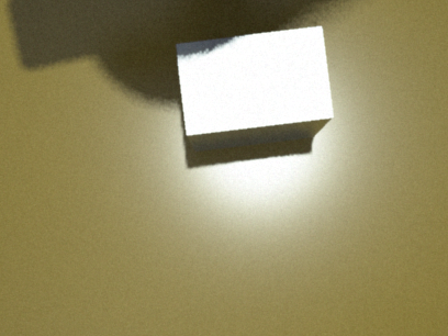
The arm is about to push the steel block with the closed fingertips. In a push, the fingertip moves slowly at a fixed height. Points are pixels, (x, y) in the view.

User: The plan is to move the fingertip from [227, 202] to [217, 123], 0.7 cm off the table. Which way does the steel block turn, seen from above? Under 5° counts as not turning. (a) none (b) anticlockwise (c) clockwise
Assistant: c

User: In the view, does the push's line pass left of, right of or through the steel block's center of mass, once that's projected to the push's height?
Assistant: Left of it

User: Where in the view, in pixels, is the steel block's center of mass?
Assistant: [252, 95]
